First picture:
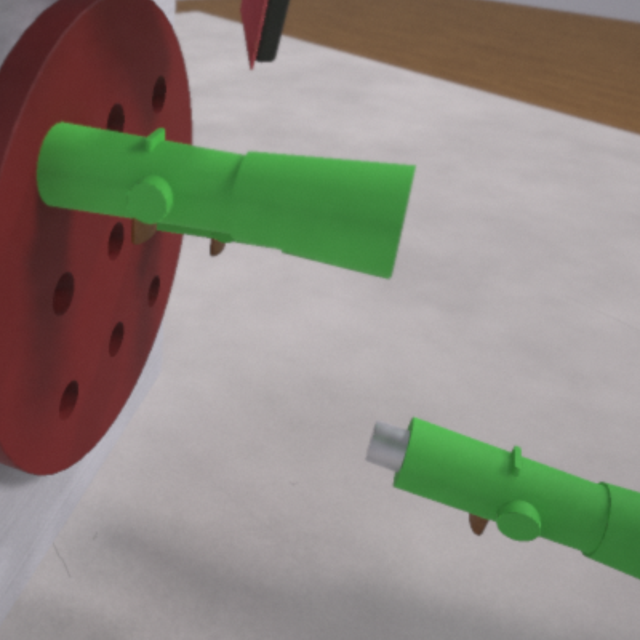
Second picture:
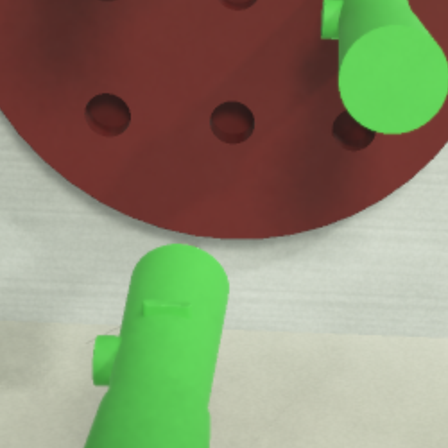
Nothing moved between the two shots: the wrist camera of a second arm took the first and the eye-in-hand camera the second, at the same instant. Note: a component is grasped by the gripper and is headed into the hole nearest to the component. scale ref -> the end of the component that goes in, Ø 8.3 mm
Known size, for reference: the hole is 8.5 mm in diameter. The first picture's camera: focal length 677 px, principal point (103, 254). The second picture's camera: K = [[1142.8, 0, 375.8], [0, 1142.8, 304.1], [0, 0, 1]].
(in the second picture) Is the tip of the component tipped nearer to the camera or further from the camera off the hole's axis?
Nearer
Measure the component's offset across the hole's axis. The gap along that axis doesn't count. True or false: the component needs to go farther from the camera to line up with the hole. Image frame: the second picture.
False
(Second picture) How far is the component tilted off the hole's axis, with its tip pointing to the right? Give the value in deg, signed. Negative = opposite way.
1
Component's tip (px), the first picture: (370, 440)
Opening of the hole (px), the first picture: (116, 339)
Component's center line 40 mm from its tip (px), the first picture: (611, 525)
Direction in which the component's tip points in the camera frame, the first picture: [-0.89, -0.26, 0.37]
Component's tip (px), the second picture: (184, 266)
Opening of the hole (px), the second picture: (232, 122)
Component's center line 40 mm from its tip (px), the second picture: (151, 433)
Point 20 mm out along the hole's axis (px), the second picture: (229, 159)
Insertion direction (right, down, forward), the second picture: [-0.08, -0.46, 0.88]
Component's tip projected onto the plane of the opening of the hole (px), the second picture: (203, 138)
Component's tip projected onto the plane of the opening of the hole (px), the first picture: (106, 364)
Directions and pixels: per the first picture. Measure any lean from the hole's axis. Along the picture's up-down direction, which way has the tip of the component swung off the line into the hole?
Upward
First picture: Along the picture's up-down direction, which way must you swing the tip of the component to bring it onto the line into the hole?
Downward
